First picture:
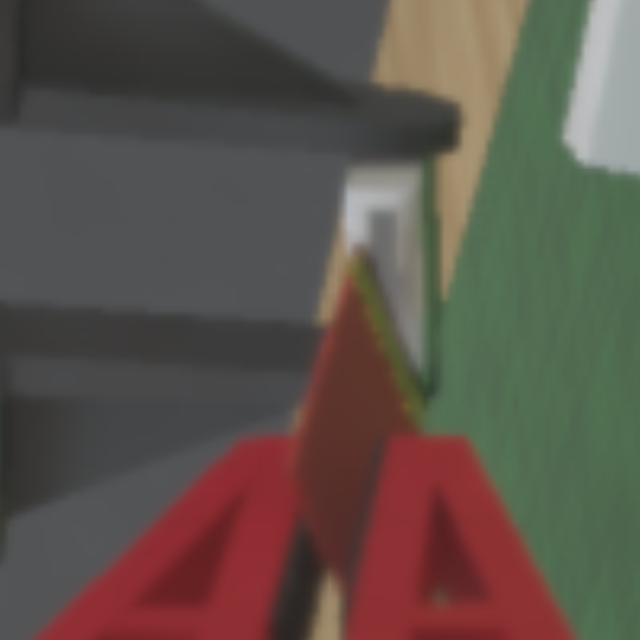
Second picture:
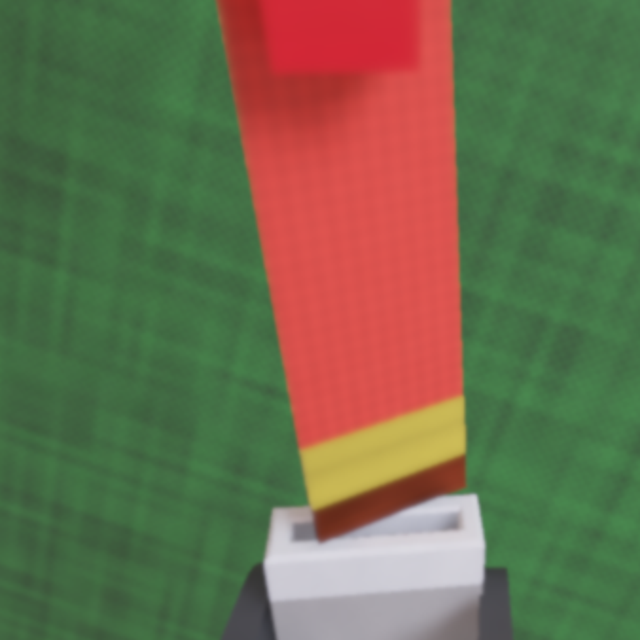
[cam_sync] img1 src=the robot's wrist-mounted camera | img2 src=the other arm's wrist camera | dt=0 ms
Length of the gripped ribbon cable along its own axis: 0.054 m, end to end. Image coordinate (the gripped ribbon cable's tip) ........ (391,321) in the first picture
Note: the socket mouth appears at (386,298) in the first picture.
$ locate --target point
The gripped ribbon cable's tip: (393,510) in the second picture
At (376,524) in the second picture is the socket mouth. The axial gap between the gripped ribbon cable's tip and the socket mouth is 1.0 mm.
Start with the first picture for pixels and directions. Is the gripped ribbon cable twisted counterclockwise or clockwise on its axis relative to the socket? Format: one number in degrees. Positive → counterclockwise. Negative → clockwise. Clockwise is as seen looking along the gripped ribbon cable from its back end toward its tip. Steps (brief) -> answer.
Across its tip, its midline runs from (385,323) to (397,319)
Matched to the socket, that would run from (384,321) to (397,321)
So it's rolled about 20° counterclockwise
So: 20
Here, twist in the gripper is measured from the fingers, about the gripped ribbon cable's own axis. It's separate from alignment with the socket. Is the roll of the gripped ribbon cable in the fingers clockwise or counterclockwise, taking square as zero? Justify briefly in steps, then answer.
Across its tip, its midline runs from (385,323) to (397,319)
Square in the fingers, that would run from (384,321) to (397,321)
So it's rolled about 20° counterclockwise
So: Counterclockwise
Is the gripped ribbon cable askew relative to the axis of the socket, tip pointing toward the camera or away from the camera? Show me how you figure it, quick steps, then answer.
If it were straight, the gripped ribbon cable would be seen about 19° from end-on
It's seen about 16° from end-on
Its back end leans 19 - 16 = 3° toward the camera, so its tip points away from the camera
So: Away
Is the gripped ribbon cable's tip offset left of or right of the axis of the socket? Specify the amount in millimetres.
Right, 0.8 mm
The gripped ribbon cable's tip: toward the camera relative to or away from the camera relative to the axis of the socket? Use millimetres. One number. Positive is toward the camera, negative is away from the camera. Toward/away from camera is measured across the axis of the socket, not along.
-1.3
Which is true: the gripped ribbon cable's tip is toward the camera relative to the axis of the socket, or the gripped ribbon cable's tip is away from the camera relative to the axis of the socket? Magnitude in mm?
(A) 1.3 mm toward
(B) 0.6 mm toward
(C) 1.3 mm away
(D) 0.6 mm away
C
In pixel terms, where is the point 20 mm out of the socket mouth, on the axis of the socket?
(365,387)
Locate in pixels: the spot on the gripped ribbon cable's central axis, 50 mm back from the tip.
(336,545)
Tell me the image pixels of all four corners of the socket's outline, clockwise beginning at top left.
(368,209), (395,209), (402,386), (377,386)
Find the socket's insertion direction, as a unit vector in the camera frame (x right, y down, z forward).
[-0.01, -0.37, 0.93]
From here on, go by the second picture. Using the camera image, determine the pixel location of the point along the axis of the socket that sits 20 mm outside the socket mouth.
(366,325)
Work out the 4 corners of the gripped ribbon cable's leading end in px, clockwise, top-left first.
(315,536), (461,479), (466,487), (319,545)
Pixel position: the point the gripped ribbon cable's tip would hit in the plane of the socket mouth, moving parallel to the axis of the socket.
(393,518)
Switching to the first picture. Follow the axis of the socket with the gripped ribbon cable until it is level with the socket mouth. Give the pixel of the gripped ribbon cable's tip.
(392,317)
